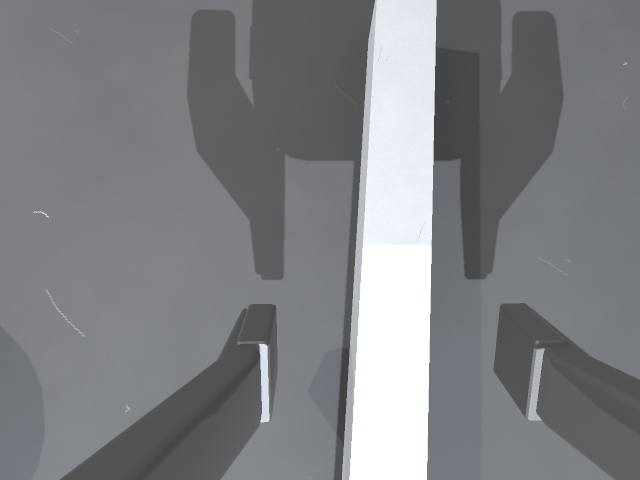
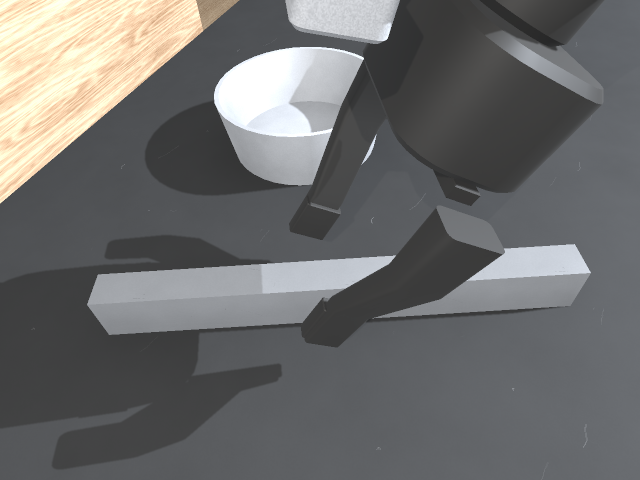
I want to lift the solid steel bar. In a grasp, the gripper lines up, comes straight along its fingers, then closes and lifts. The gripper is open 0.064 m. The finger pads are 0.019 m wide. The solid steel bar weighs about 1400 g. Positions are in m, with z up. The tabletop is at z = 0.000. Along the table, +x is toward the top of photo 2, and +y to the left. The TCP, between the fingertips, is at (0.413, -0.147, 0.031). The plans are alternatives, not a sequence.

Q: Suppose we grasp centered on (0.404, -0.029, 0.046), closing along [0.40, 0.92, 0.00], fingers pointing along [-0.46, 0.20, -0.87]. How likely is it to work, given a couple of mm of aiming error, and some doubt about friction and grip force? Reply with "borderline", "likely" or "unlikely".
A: unlikely

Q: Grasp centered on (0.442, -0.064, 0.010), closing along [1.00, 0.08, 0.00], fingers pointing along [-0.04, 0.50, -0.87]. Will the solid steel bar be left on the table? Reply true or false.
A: true

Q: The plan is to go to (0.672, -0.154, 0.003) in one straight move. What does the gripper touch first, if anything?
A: The solid steel bar

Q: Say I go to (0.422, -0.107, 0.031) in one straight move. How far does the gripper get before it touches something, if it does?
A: All the way

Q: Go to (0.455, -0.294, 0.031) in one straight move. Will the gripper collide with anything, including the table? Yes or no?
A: Yes

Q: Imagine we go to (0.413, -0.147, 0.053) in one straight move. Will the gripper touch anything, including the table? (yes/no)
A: no
